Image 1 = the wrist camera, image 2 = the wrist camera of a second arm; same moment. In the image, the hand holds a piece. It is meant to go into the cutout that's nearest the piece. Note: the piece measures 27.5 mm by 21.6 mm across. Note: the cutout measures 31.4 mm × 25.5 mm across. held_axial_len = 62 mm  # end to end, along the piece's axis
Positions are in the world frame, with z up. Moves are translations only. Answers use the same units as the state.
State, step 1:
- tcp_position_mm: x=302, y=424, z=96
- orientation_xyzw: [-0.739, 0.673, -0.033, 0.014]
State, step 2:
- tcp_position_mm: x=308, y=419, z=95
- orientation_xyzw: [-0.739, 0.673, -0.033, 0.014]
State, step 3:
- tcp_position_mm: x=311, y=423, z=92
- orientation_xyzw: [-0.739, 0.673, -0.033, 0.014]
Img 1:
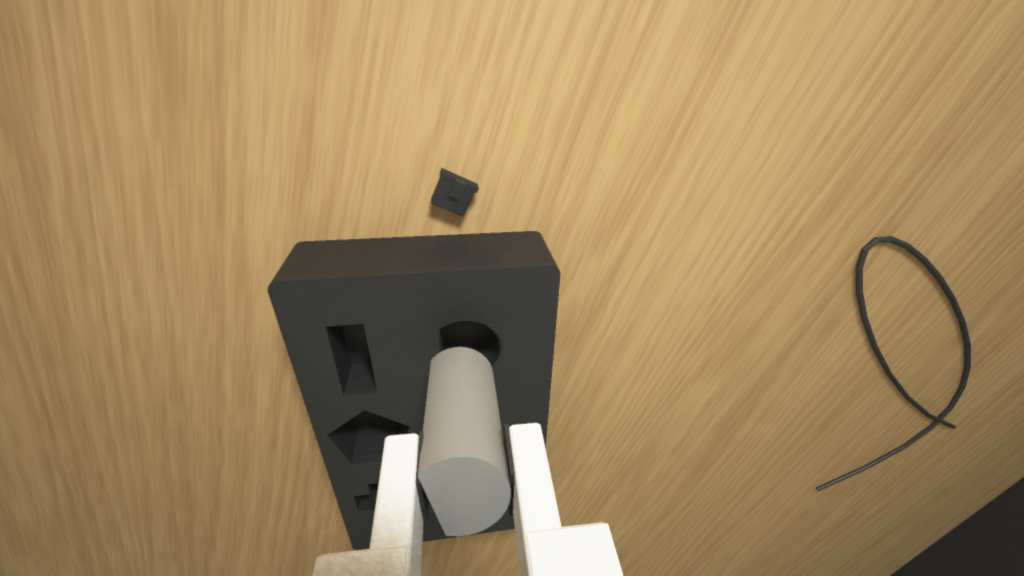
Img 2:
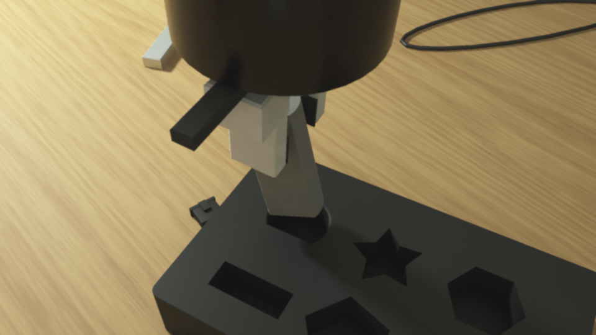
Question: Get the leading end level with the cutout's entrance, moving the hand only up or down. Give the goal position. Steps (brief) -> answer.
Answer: Now at x=311, y=423, z=92
Move by x=0, y=0, z=-15
x: 311 + 0 = 311
y: 423 + 0 = 423
z: 92 - 15 = 77
So: x=311, y=423, z=77
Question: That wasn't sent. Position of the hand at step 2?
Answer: x=308, y=419, z=95
